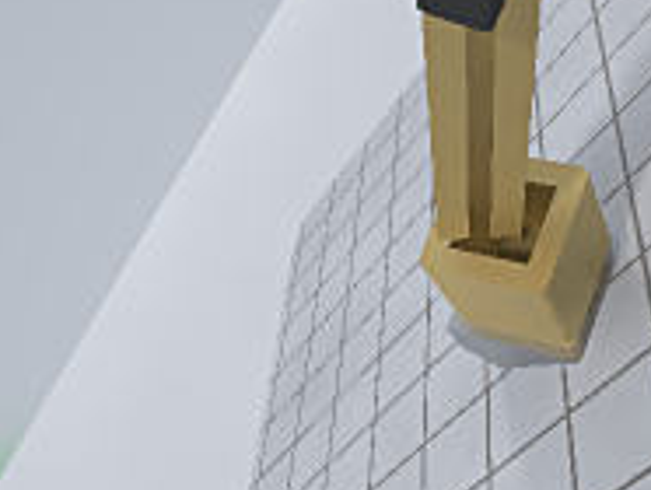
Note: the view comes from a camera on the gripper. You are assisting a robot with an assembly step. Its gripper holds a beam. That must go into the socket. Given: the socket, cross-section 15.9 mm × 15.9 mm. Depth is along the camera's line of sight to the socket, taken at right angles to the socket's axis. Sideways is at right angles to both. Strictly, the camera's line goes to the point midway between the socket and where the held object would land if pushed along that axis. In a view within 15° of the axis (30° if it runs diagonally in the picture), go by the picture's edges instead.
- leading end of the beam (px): (476, 202)
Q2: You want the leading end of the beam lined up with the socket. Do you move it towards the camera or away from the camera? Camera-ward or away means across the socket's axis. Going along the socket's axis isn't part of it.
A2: towards
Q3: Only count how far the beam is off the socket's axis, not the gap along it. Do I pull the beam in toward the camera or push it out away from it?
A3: Pull it in toward the camera, 4 mm.
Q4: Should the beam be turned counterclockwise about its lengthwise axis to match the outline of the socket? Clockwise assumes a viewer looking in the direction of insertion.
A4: no
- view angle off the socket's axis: 34°
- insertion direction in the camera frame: [0.28, 0.30, 0.91]
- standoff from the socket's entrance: 3 mm
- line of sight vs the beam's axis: 34°
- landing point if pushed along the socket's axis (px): (480, 209)
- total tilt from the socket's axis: 17°
